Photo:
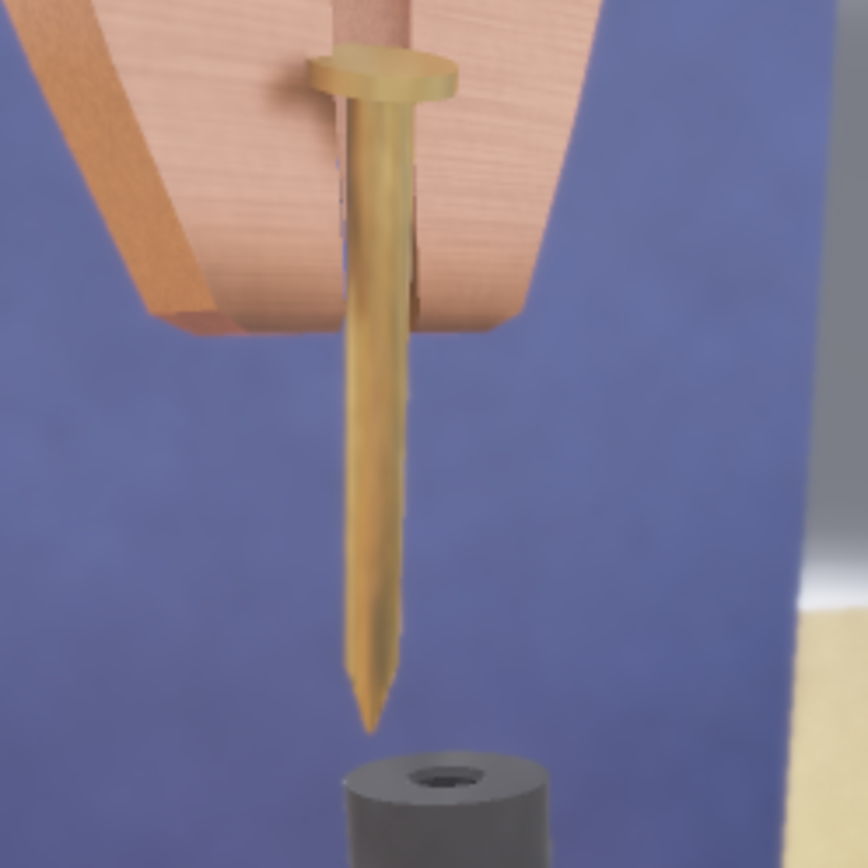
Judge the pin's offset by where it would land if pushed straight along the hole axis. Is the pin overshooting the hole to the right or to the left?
left
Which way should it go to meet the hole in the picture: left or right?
Right
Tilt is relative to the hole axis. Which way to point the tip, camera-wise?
Toward the camera.
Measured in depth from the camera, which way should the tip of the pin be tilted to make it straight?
Toward the camera
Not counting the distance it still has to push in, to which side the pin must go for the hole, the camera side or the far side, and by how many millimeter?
To the camera side, 8.9 mm.
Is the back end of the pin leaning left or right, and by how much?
Right, 4°
